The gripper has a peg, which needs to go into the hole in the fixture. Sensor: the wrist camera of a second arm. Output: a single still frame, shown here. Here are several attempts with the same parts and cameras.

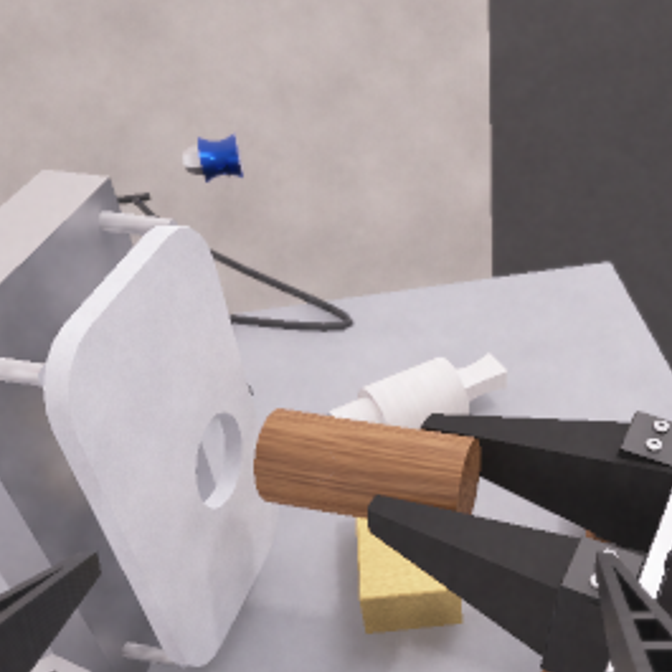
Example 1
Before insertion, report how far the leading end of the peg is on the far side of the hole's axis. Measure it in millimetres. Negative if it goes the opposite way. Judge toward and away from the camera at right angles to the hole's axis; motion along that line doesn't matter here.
-4.9
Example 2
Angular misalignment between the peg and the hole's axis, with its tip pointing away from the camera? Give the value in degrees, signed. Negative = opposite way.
0

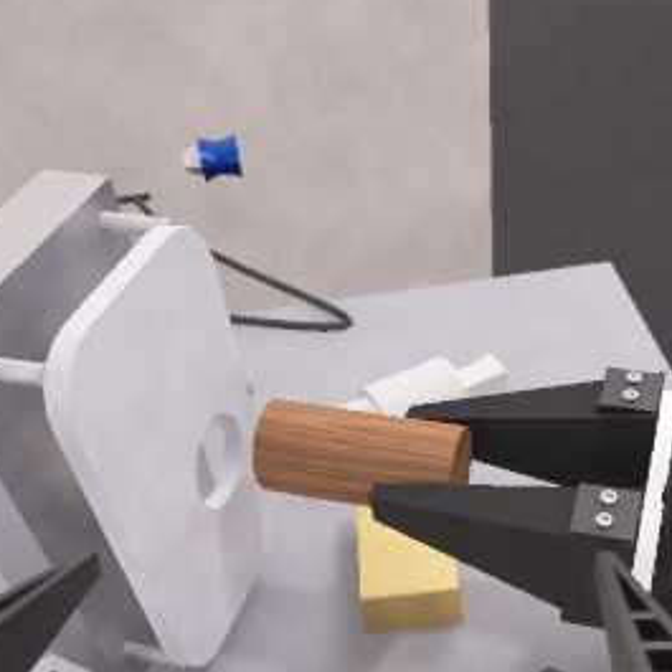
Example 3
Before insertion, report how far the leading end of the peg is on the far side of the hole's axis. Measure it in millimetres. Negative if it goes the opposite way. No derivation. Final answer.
2.9
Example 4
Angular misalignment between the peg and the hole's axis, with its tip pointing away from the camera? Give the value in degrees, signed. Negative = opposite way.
0

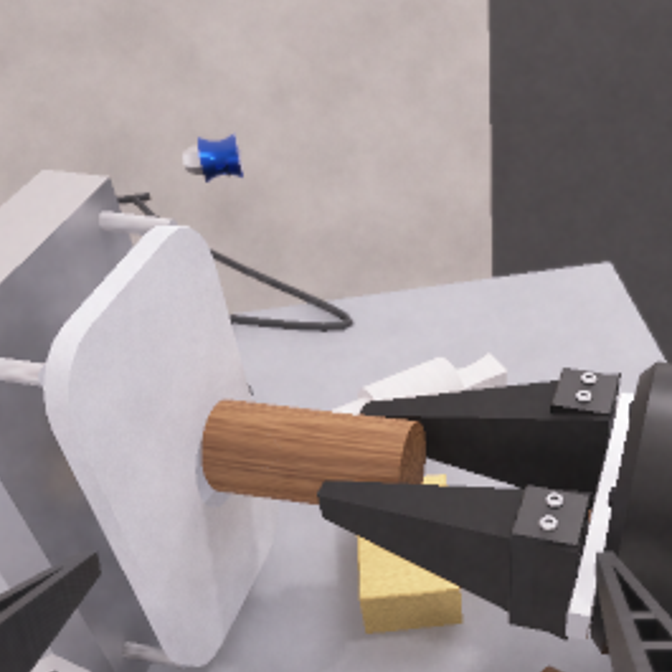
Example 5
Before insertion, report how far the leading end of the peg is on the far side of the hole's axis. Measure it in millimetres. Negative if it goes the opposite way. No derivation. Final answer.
-1.8
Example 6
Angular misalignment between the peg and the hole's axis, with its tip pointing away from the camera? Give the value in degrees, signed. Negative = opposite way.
0

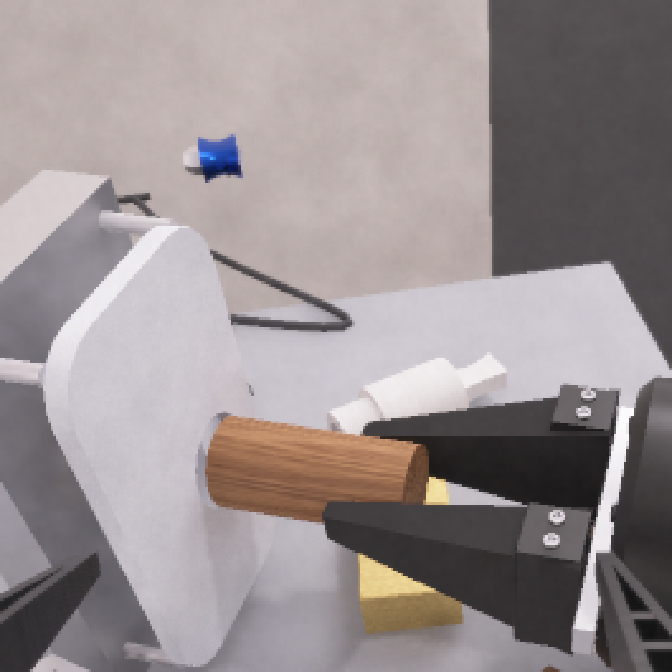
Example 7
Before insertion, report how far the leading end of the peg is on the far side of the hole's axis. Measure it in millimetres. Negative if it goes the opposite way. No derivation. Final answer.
0.2
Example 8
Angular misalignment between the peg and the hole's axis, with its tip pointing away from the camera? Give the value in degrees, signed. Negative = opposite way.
0

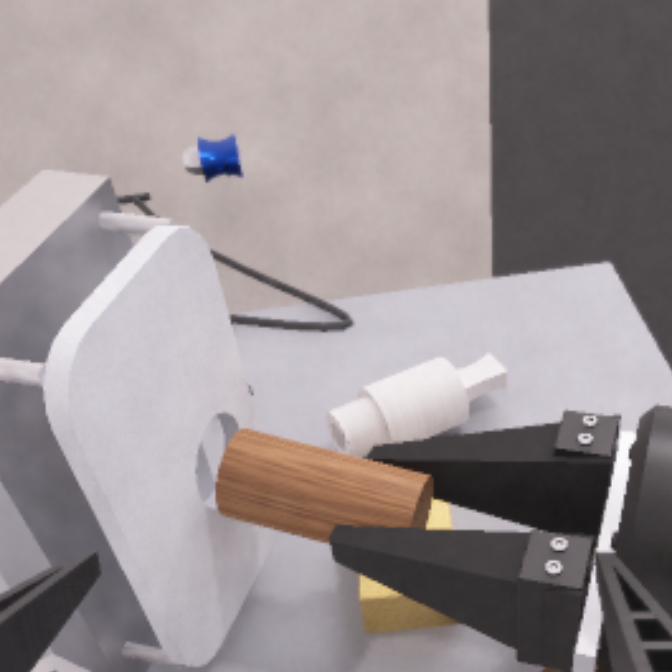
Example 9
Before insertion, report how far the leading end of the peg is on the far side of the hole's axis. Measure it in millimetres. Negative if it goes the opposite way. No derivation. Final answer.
3.7
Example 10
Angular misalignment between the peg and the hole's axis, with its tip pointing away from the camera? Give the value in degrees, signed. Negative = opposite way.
-4

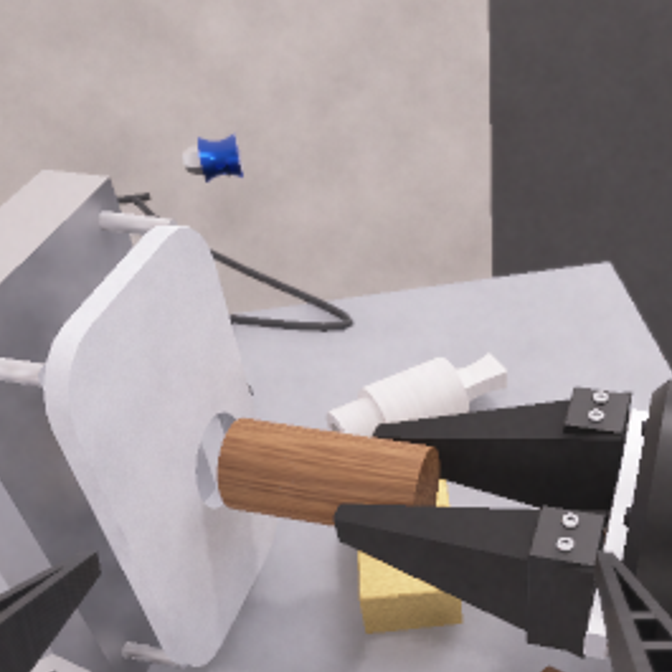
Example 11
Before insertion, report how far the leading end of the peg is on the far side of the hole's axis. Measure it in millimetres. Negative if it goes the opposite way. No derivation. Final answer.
0.0
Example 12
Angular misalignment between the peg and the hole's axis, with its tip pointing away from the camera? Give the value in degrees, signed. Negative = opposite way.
0
